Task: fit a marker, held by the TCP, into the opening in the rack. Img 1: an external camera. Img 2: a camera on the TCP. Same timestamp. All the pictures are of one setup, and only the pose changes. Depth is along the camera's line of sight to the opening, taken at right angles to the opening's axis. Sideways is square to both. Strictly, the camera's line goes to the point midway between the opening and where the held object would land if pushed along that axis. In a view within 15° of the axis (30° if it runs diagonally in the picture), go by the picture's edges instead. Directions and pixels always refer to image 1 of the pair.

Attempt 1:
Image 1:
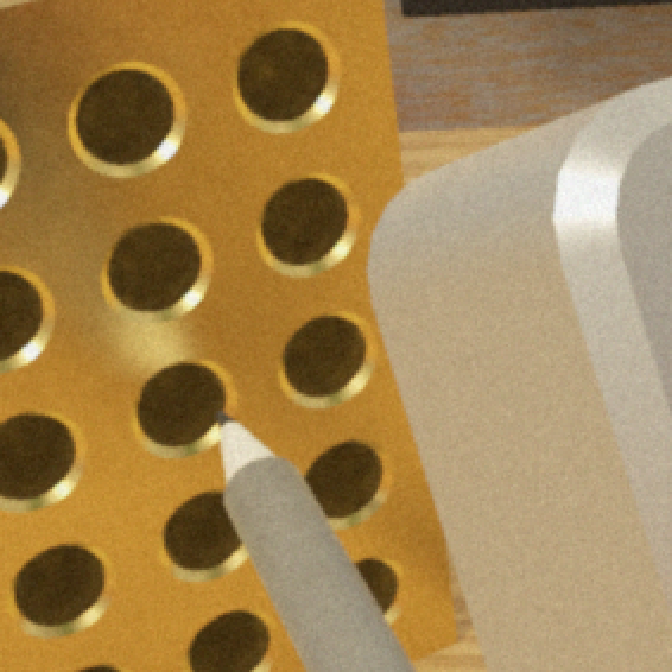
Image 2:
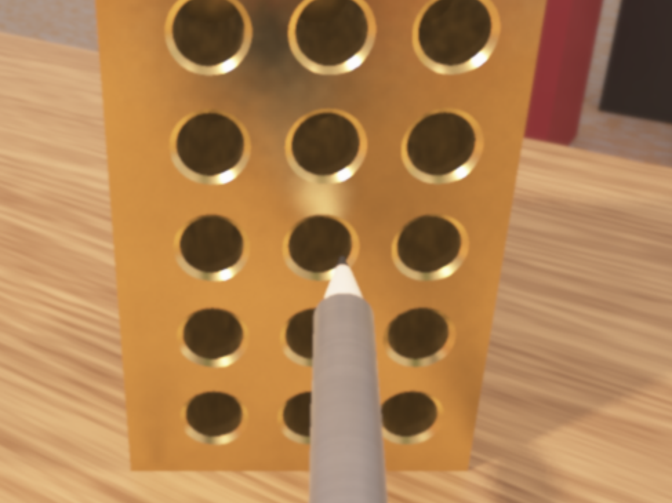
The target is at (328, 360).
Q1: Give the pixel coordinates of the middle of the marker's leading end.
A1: (221, 413)

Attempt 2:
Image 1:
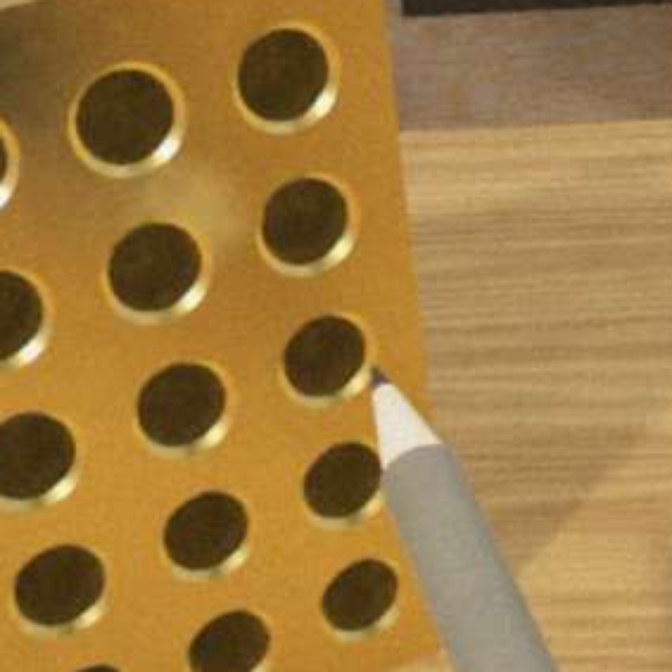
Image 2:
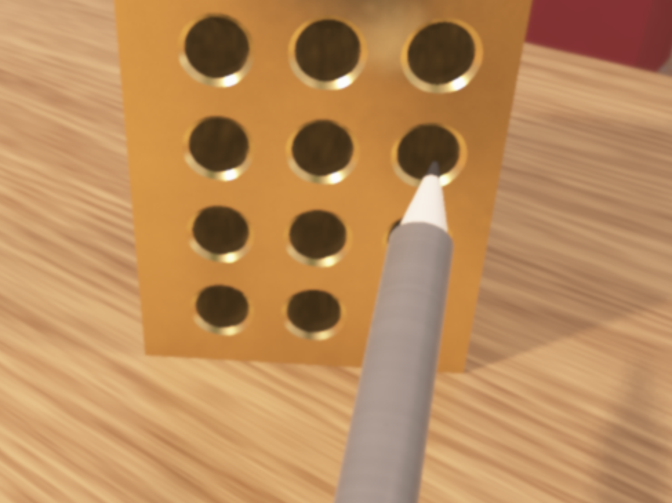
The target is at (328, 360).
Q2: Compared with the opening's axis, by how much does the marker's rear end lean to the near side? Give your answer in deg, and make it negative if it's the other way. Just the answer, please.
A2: -4
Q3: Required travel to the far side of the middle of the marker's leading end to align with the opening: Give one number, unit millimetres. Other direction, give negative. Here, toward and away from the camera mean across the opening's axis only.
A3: 13.5
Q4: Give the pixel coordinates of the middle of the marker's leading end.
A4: (373, 368)

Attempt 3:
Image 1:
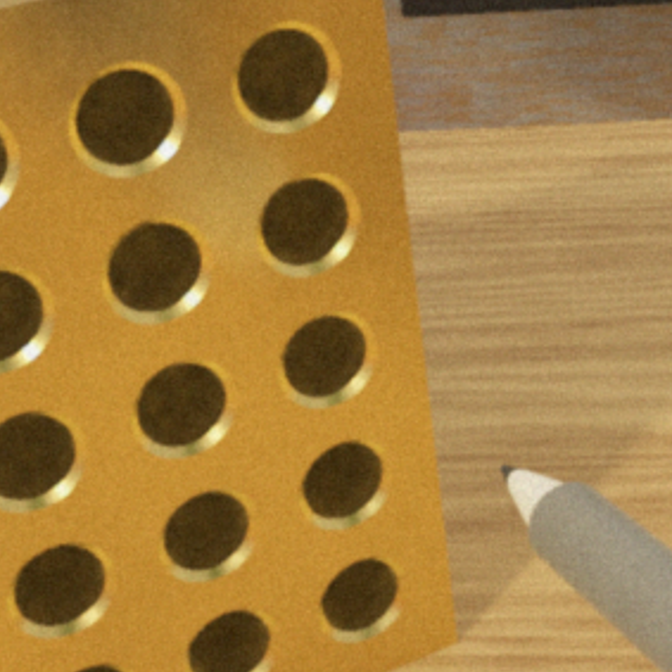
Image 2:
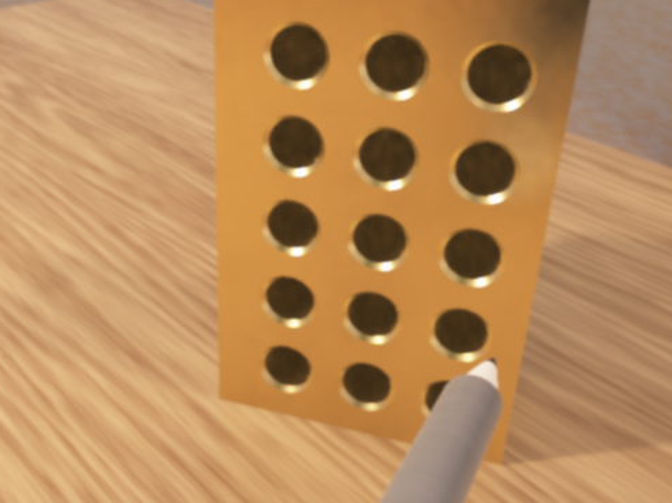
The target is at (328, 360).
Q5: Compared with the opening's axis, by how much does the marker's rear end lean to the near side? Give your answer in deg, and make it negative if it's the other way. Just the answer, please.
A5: 14
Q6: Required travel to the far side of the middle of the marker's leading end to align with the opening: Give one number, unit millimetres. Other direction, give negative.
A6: -7.3
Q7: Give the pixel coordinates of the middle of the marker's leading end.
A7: (503, 468)

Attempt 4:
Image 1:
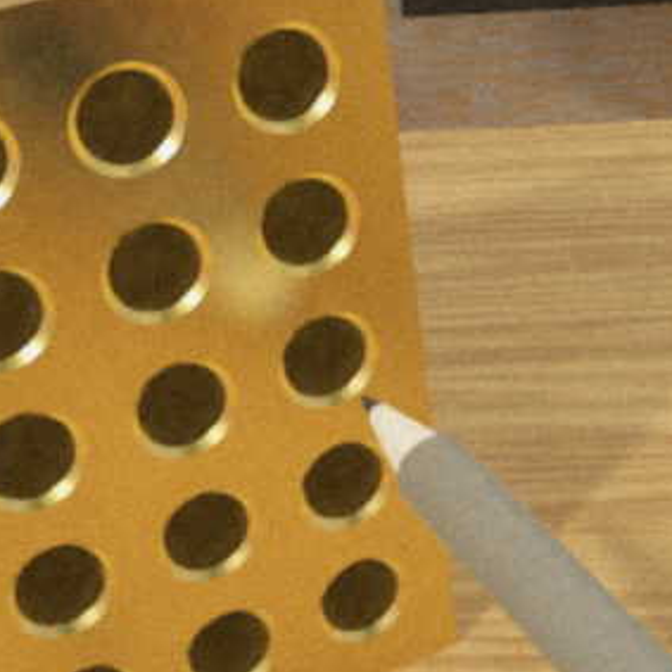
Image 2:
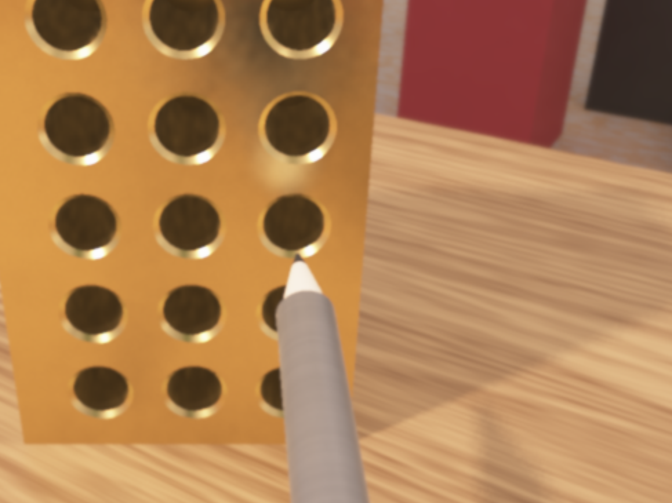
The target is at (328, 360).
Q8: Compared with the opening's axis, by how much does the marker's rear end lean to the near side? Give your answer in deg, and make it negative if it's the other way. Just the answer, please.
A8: 0
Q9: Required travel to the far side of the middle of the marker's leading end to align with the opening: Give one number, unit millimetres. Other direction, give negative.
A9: 0.0
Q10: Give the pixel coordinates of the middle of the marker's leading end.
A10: (363, 397)

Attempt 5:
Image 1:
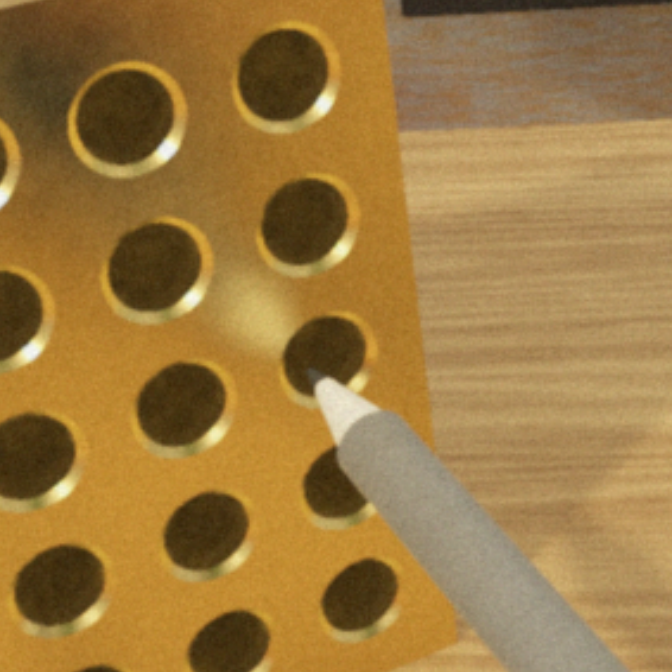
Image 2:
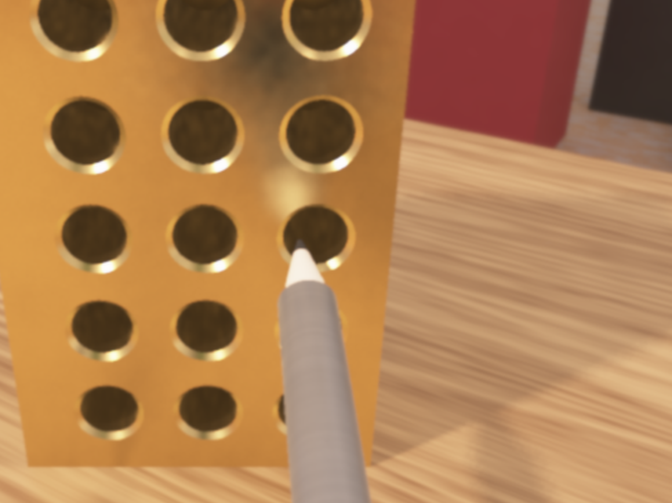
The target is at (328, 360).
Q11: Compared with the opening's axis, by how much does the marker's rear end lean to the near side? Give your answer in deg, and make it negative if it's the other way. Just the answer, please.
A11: -2
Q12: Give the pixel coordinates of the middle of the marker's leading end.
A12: (310, 371)
